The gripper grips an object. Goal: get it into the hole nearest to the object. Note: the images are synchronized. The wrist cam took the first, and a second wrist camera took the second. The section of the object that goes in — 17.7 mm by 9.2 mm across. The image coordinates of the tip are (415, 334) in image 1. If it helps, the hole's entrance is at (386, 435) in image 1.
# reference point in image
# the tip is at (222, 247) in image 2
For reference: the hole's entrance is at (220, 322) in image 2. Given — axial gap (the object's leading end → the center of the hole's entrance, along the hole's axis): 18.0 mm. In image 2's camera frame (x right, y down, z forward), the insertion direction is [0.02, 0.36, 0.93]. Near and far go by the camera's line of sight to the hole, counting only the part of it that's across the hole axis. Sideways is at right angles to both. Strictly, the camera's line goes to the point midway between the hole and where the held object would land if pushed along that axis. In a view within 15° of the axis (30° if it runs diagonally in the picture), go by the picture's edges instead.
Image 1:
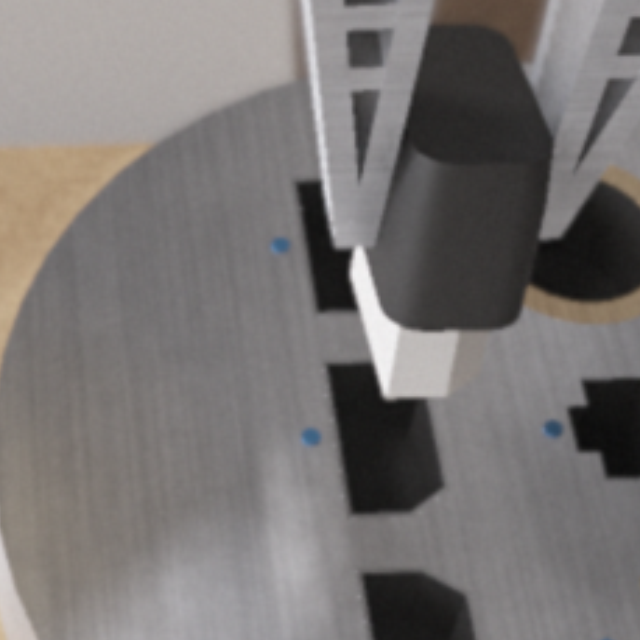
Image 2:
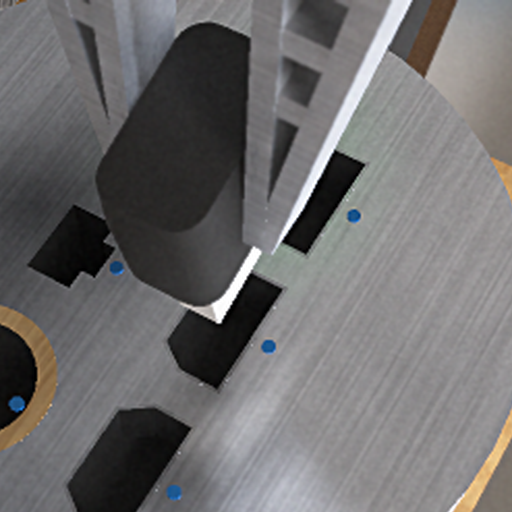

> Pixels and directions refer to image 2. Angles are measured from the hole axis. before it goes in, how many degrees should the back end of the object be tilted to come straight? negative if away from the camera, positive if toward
-11°

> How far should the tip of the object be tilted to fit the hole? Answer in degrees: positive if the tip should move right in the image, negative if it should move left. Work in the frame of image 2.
-7°

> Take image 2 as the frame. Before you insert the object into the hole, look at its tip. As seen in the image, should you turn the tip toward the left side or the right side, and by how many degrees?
The left side, 7 degrees
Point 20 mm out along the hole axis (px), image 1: (419, 321)
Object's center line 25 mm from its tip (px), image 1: (457, 120)
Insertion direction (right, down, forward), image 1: [0.01, 0.59, 0.80]
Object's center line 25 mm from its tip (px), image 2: (195, 142)
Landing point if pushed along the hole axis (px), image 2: (220, 321)
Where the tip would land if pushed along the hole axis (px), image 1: (386, 436)

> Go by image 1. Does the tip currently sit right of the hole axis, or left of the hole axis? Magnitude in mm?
0.0 mm
